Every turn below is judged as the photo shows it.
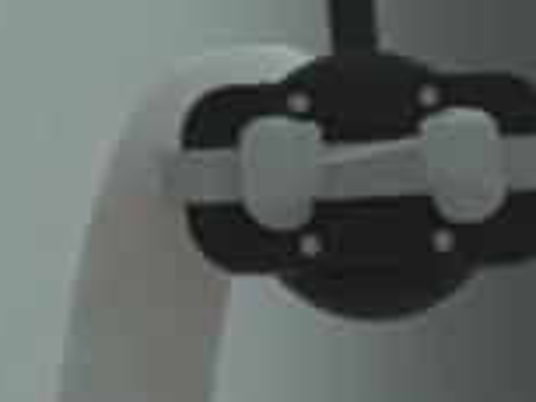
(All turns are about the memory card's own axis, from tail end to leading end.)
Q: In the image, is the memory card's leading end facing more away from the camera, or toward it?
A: toward
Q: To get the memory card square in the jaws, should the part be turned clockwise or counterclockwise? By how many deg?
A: clockwise, 8°
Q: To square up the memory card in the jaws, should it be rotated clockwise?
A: yes
